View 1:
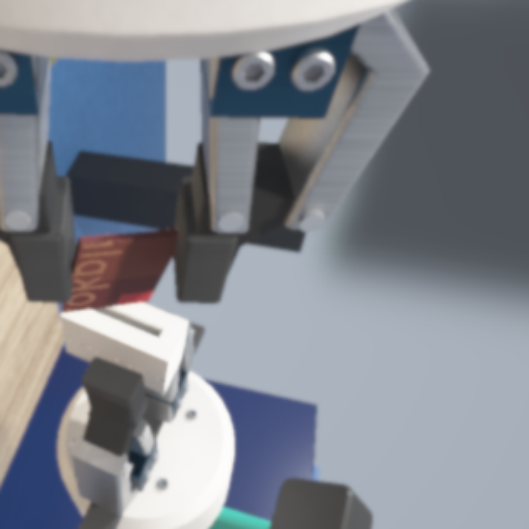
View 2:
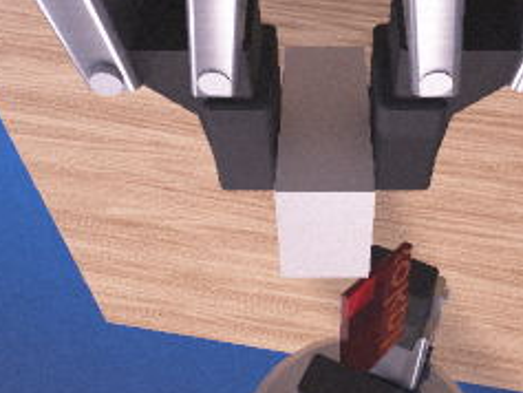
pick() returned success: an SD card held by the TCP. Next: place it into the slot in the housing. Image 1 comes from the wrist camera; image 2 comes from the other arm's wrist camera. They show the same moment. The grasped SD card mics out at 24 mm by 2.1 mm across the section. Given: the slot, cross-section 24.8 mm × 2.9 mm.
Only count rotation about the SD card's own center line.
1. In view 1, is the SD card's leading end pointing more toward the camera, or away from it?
Away
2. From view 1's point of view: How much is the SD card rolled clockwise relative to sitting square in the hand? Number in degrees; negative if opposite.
-15.1
